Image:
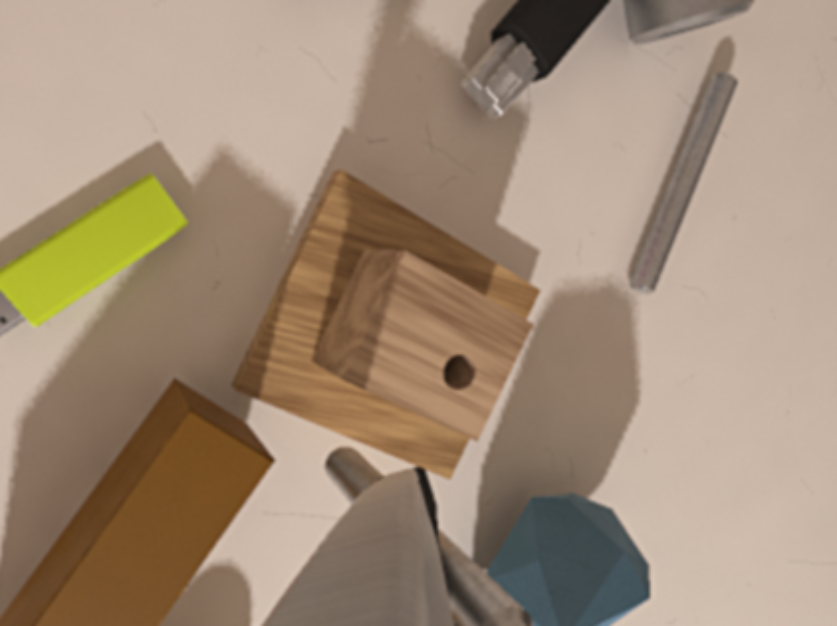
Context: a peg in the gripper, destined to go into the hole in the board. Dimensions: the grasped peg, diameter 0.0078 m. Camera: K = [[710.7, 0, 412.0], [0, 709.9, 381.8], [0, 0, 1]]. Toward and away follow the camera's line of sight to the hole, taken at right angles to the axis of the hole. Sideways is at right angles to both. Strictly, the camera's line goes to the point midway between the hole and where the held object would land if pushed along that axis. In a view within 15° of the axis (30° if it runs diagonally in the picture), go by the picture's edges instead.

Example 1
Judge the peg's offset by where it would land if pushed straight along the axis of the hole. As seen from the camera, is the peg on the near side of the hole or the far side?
near
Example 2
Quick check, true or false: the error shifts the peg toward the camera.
True
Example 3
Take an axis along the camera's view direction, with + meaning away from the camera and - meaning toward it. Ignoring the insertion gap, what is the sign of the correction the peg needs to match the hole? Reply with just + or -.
+
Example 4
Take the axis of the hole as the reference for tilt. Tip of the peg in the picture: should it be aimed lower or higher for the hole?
lower
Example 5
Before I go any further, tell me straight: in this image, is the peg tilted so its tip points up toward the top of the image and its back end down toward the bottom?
Yes
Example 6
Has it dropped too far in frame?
Yes
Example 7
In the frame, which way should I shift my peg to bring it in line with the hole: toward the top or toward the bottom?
top
